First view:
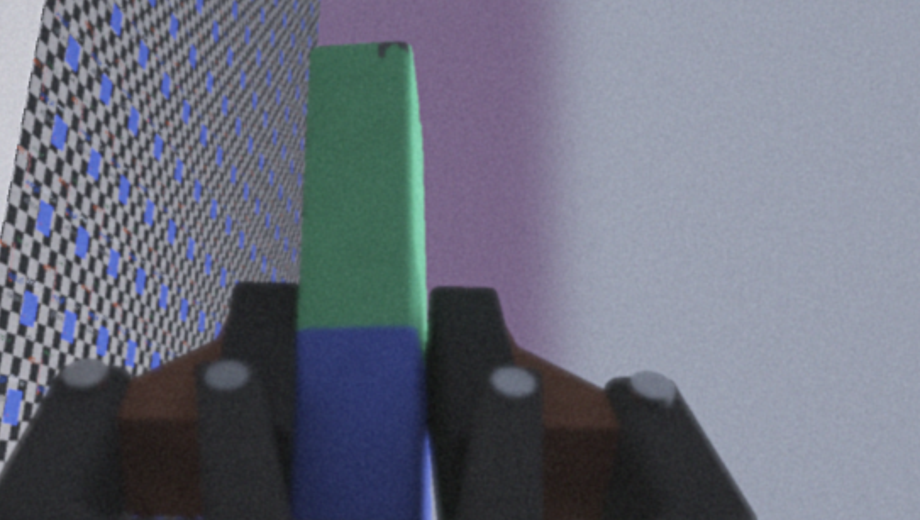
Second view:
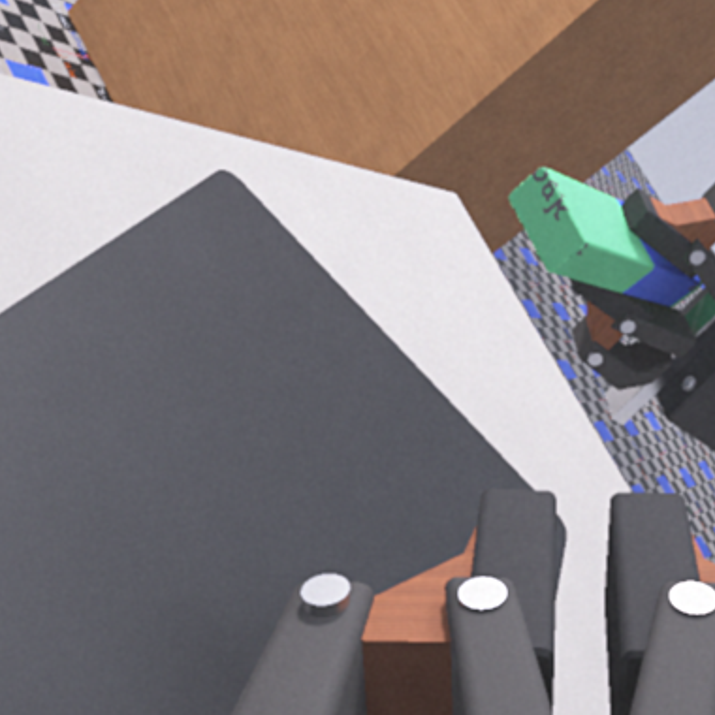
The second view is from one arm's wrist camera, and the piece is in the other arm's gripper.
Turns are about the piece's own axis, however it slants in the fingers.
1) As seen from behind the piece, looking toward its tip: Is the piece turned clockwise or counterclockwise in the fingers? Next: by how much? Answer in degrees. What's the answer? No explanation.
8.8° counterclockwise

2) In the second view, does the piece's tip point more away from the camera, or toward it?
Toward

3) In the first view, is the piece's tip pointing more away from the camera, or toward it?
Away
